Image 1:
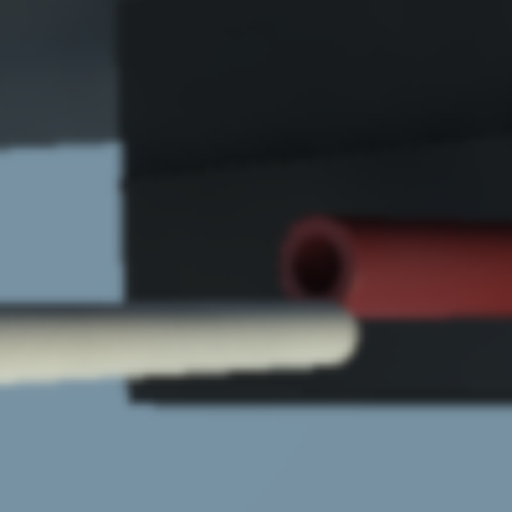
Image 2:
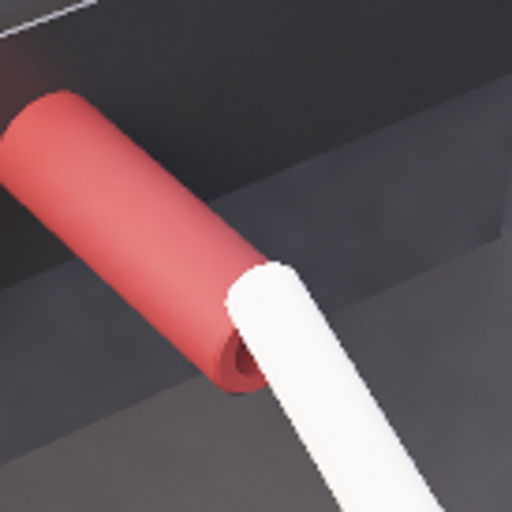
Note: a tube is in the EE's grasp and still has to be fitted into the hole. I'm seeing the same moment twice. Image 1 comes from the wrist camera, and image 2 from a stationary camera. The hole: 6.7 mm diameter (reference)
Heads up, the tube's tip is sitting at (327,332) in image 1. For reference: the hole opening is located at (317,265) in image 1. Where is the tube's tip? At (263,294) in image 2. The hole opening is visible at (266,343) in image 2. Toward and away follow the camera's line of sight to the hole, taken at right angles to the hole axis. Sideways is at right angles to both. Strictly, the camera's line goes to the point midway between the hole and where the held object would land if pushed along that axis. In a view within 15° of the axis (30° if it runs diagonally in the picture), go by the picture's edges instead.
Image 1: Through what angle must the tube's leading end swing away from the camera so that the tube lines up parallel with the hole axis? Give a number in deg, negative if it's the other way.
-16
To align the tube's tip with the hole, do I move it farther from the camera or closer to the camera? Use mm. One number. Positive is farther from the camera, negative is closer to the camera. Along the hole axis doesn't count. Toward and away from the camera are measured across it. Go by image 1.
2.0
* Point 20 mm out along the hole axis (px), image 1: (184,264)
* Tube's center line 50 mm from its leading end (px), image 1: (83,339)
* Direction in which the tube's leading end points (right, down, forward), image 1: [0.58, 0.05, 0.81]
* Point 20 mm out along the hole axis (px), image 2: (416,479)
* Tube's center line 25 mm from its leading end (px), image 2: (381,493)
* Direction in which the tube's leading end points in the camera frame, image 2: [-0.33, -0.66, 0.67]
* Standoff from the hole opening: 1.0 mm
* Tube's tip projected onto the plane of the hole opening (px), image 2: (255,287)
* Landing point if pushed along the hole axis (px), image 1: (333,332)
